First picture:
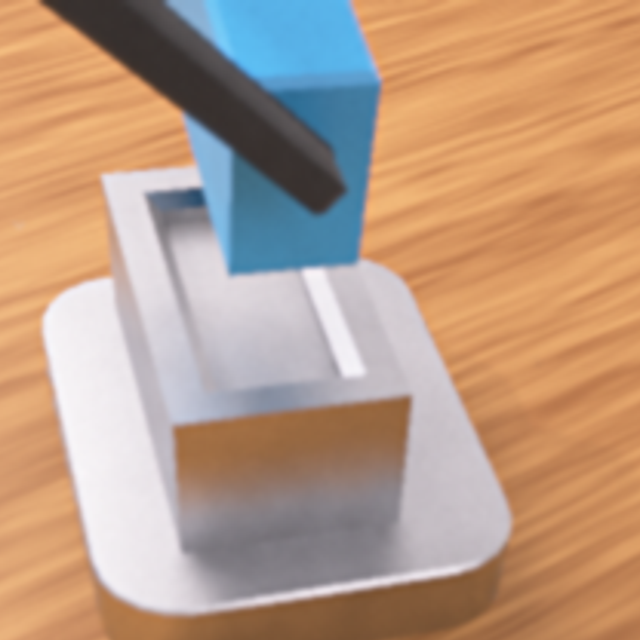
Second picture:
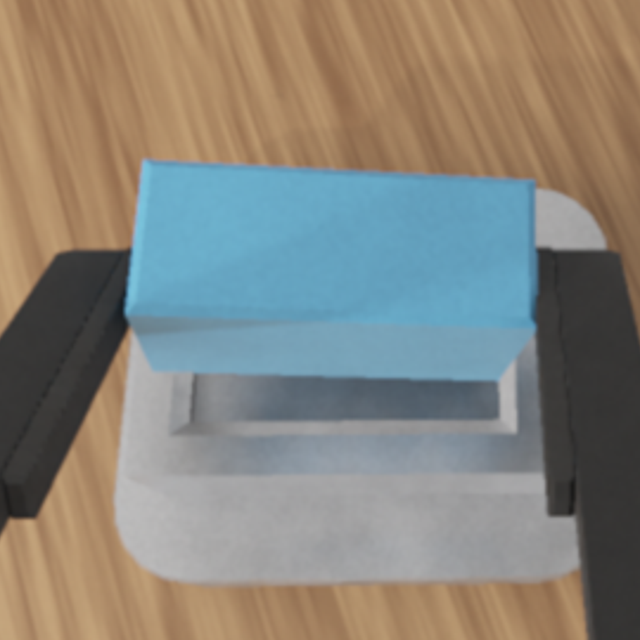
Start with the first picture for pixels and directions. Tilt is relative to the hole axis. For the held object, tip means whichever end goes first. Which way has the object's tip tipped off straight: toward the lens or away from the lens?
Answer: Away from the lens, by 8°.
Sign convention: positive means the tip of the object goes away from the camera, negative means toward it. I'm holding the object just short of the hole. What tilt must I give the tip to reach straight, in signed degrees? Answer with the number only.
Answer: -8
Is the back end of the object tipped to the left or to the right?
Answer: right
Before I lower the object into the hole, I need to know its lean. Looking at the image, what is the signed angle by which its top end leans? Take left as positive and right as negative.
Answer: -2°
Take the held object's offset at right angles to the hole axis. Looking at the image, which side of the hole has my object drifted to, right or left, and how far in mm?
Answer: Right, 1.4 mm
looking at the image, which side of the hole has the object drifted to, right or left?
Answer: right
